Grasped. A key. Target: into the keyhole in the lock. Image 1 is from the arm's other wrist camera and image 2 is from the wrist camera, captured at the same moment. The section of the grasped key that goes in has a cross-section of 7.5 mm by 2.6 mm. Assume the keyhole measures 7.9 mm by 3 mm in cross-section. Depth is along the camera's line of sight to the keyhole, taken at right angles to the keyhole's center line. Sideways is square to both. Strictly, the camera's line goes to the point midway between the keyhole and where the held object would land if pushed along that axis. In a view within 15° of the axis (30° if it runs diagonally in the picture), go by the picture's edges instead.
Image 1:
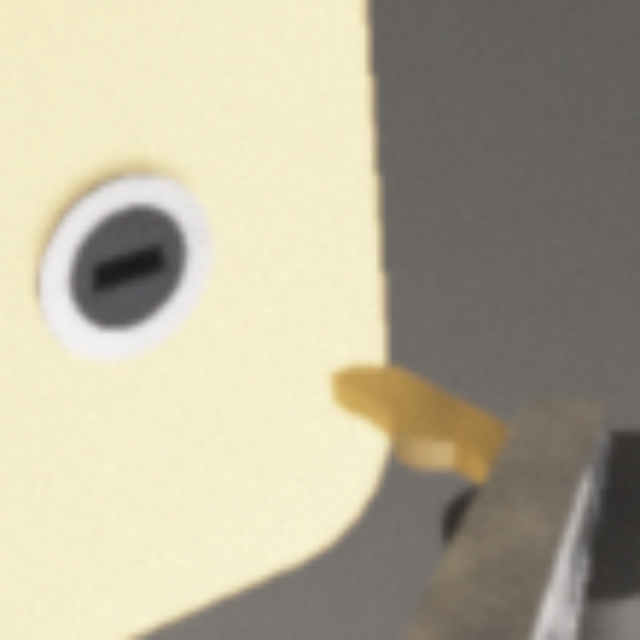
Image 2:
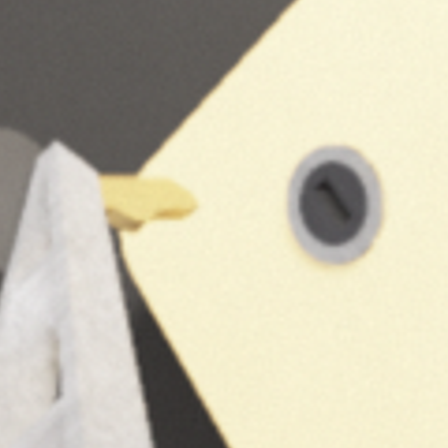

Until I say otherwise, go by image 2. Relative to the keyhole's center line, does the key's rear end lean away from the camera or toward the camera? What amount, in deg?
0°

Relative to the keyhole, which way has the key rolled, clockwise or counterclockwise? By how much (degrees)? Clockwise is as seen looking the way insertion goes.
0°

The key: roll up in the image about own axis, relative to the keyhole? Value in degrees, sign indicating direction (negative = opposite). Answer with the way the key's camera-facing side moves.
0
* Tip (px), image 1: [341, 381]
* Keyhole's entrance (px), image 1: [128, 267]
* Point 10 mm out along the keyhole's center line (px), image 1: [180, 295]
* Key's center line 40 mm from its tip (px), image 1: [627, 538]
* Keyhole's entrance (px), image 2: [332, 203]
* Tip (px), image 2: [190, 205]
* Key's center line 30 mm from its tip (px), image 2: [47, 206]
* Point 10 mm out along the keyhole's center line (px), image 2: [299, 203]
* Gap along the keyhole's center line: 0.0380 m
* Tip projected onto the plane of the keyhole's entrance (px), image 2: [332, 203]
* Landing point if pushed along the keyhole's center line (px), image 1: [129, 267]
